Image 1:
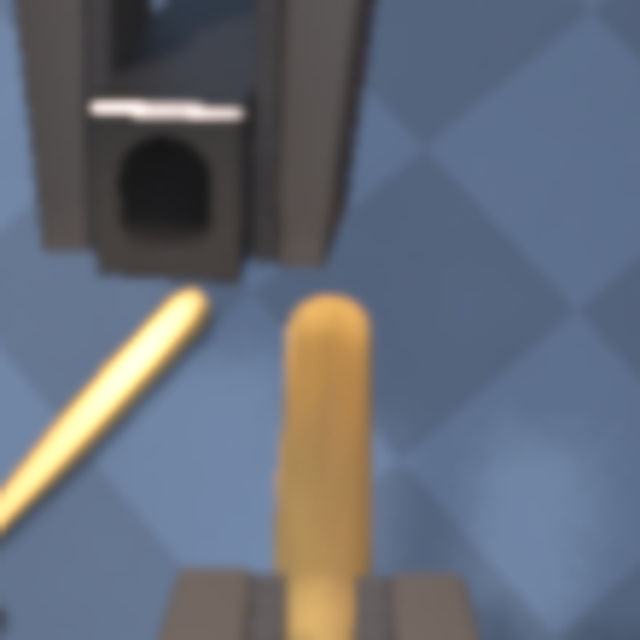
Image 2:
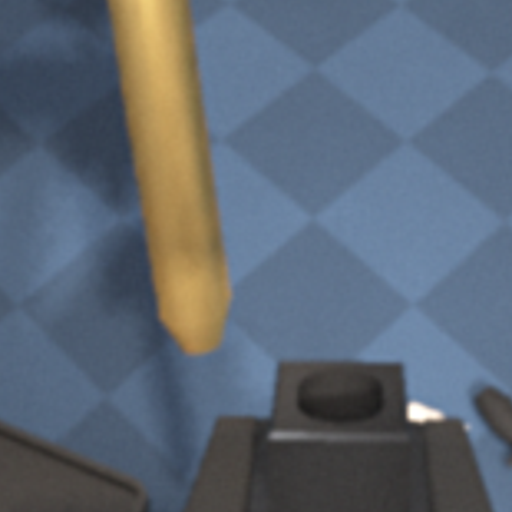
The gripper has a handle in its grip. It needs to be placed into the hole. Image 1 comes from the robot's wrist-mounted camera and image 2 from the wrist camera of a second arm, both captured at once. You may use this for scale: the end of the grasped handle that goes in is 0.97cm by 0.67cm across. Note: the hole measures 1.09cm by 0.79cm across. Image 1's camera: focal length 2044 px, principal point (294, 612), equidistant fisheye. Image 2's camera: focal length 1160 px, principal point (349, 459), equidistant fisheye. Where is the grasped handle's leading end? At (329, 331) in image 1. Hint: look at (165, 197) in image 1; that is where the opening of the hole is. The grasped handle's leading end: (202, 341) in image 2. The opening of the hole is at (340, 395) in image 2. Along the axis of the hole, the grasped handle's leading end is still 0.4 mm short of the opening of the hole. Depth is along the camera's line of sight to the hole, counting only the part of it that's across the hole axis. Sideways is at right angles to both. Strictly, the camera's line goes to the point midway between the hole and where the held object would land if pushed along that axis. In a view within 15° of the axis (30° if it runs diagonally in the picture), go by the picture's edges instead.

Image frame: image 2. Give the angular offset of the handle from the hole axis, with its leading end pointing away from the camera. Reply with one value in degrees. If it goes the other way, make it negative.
0
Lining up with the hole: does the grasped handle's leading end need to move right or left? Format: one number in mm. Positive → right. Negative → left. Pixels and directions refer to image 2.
13
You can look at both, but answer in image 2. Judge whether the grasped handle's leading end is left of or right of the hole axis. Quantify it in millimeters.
Left, 13 mm
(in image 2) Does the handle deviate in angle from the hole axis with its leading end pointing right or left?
Right
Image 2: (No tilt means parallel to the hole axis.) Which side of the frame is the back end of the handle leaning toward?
Left
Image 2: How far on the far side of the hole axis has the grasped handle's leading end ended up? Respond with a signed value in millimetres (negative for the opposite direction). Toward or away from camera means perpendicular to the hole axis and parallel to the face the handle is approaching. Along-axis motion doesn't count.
12
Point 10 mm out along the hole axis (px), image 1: (140, 244)
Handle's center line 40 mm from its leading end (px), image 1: (321, 585)
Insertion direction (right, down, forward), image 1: [0.14, -0.54, 0.83]
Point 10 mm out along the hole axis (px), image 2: (341, 291)
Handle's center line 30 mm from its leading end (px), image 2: (155, 41)
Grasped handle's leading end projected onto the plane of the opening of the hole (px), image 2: (202, 344)
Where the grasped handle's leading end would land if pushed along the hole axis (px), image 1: (329, 329)
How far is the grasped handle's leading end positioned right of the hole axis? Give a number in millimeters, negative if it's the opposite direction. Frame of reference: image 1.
17
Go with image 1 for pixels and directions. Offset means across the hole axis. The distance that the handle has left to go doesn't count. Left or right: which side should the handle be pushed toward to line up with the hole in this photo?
left
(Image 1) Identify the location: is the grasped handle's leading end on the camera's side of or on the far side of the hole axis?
Far side
